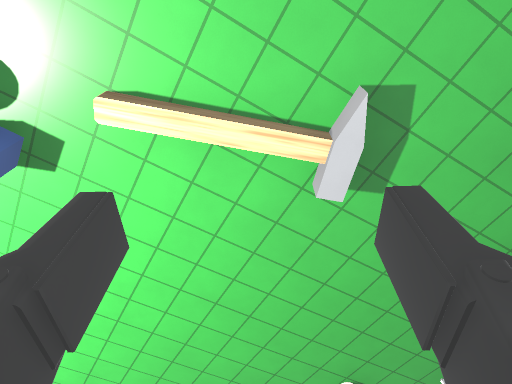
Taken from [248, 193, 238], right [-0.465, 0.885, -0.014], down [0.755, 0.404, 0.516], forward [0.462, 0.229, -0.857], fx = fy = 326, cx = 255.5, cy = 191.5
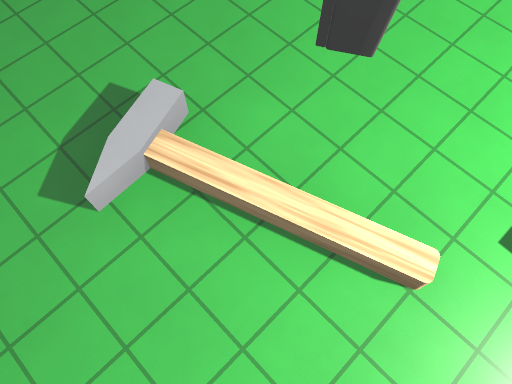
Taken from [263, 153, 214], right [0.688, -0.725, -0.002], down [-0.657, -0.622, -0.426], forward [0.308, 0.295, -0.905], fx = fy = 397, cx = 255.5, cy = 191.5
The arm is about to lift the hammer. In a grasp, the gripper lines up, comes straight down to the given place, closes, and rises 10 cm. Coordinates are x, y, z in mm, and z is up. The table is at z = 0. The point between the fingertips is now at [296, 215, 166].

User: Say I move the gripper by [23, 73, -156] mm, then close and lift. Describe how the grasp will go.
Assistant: A finger hits the hammer on the way in.

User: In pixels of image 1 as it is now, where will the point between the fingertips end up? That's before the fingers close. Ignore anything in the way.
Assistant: [326, 157]

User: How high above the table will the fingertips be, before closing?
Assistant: 10 mm

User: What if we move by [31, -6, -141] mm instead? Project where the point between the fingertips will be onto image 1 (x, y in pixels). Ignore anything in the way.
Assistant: [226, 127]

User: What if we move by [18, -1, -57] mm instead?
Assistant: [234, 171]

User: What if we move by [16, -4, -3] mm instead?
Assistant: [213, 245]

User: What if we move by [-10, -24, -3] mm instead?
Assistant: [181, 145]
